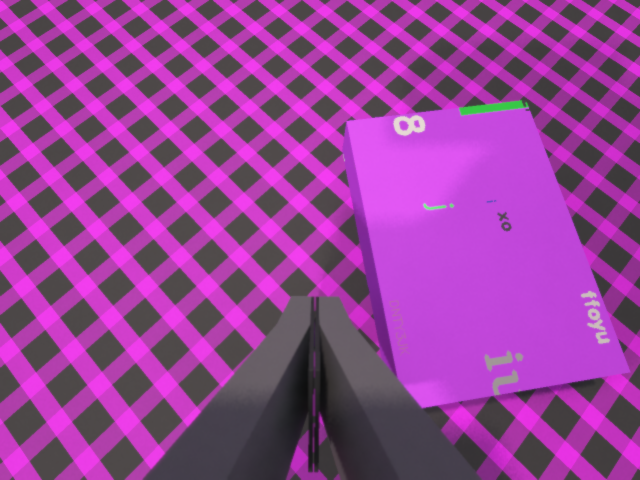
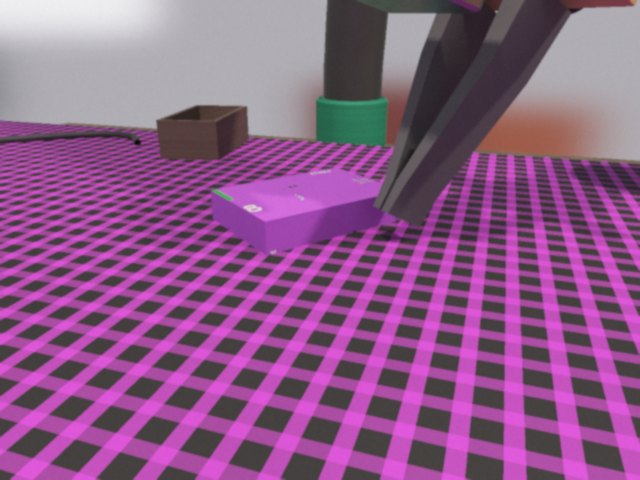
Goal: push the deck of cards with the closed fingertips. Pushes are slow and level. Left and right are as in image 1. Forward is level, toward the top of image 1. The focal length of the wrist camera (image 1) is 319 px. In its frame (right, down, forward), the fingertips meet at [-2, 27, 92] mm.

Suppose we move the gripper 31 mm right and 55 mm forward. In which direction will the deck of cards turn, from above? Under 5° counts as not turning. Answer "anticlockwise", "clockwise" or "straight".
clockwise
